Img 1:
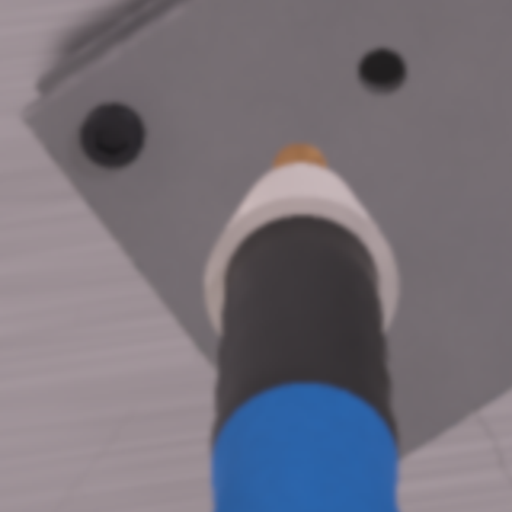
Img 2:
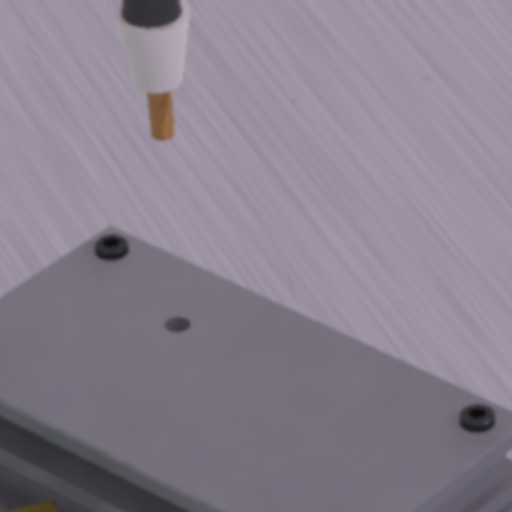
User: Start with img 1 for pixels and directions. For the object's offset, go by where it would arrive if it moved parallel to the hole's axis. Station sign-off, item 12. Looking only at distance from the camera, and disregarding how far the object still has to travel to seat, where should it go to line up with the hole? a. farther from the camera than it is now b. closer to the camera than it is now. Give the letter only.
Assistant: a

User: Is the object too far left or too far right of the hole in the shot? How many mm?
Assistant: Left, 6.6 mm

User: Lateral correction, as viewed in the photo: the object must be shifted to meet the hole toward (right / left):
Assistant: Right

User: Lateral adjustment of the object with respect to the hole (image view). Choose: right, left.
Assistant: Right
